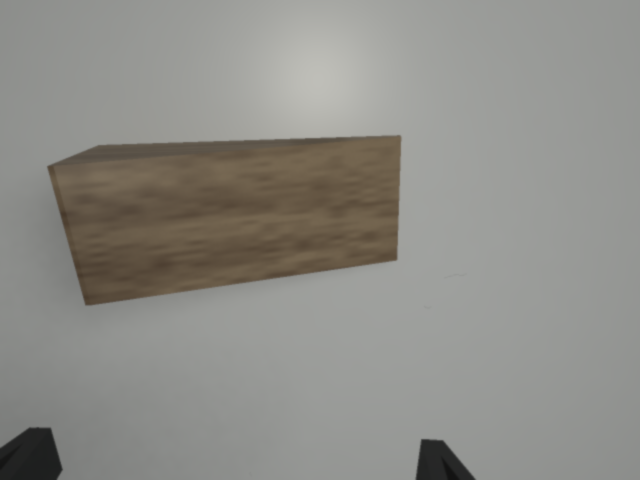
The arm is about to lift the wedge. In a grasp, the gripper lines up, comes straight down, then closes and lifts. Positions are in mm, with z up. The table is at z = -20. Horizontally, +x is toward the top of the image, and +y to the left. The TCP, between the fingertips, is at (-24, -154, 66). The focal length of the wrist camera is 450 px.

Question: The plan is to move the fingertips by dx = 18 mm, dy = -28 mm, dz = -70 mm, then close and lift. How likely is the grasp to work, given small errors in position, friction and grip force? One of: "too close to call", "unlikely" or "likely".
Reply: unlikely
